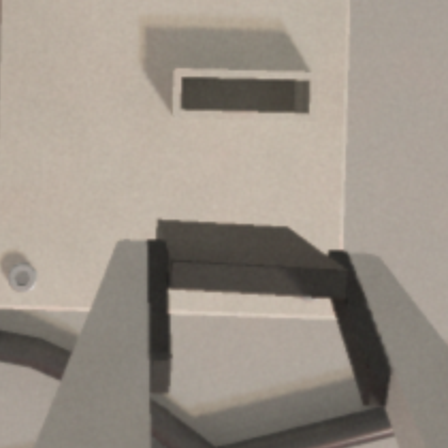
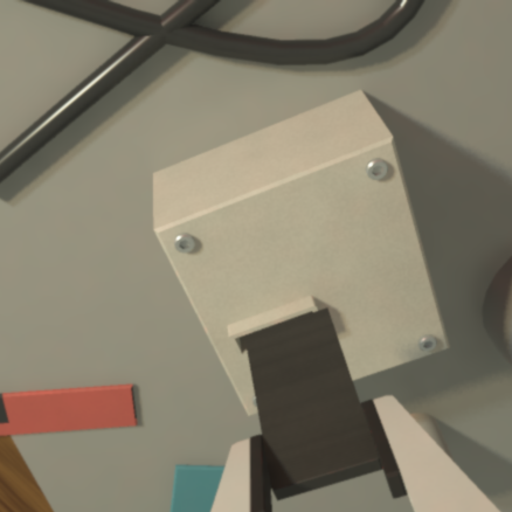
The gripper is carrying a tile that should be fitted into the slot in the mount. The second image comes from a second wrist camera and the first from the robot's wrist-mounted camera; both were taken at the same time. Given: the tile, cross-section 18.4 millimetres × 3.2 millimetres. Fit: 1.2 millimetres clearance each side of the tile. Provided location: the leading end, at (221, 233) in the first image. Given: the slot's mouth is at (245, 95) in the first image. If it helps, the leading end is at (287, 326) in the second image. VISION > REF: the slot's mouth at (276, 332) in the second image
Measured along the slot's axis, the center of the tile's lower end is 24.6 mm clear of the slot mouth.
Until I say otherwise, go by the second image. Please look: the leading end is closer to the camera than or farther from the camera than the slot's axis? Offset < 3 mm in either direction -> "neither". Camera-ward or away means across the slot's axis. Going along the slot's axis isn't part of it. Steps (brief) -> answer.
Leading end at (287, 326), slot at (276, 332)
Gap along the axis ≈ 24.6 mm
Pushed straight in, it lands at (272, 265)
Its miss has a component of 66.6 px closer to the camera
Scale that way ≈ 3.34 px/mm
Offset = 66.6 / 3.34 = 19.9 mm
So: Closer
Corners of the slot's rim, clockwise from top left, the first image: (181, 76), (310, 79), (309, 114), (180, 110)
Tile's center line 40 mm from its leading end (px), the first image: (255, 276)
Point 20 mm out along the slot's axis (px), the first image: (260, 96)
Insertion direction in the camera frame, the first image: [0.03, 0.00, 1.00]
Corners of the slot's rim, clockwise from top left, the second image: (234, 338), (312, 310), (318, 327), (242, 354)
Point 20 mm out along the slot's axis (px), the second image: (288, 384)
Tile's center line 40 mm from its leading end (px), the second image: (324, 468)
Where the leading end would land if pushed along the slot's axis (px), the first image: (207, 214)
